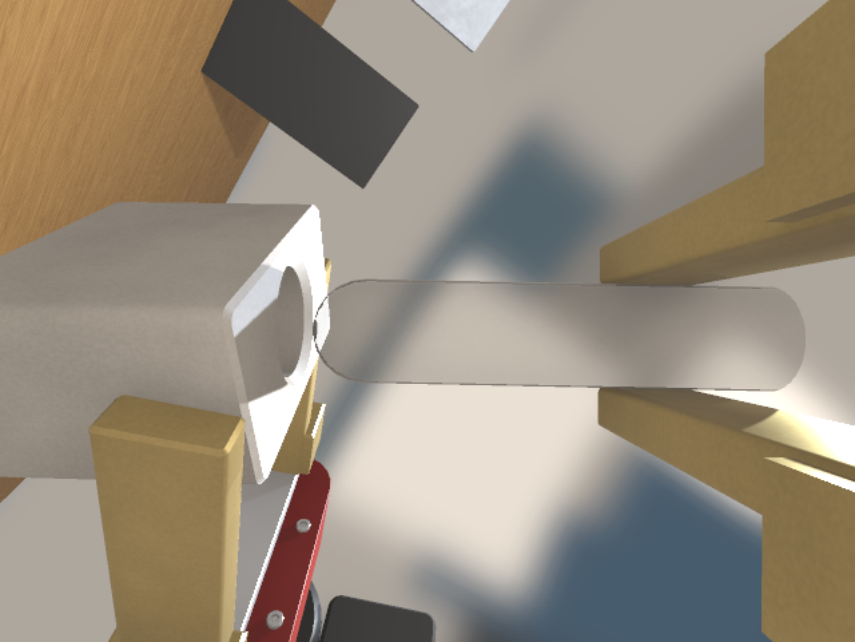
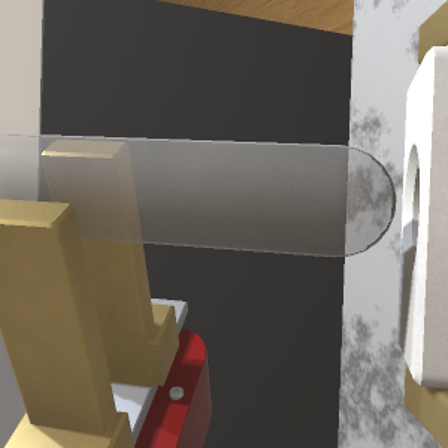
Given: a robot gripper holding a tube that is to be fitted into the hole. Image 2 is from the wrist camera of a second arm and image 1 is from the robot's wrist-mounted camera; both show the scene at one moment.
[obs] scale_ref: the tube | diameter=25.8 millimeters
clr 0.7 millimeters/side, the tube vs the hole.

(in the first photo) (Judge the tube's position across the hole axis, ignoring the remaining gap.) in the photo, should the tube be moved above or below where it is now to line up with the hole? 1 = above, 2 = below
1
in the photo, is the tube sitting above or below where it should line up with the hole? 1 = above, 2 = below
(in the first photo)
2
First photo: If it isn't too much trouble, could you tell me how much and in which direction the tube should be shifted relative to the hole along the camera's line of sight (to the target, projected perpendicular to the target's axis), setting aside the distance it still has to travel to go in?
3 mm toward the camera
